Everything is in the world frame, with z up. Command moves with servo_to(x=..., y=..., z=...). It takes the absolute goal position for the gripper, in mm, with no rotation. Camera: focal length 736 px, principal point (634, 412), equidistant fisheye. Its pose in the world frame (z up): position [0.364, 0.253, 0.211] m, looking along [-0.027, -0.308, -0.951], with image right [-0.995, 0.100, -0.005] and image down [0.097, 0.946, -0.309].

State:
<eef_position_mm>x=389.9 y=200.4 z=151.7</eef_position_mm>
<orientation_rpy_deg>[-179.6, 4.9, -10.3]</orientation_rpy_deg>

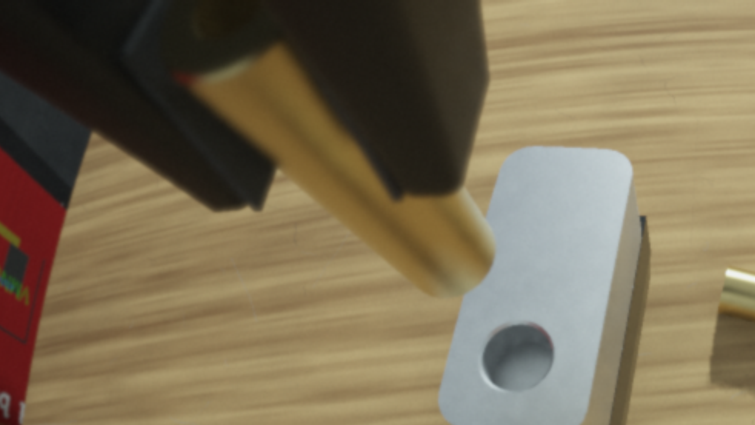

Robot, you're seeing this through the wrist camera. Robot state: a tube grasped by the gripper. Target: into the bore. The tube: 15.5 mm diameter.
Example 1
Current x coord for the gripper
389.9
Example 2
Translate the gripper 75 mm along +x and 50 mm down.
servo_to(x=464.9, y=200.4, z=101.7)
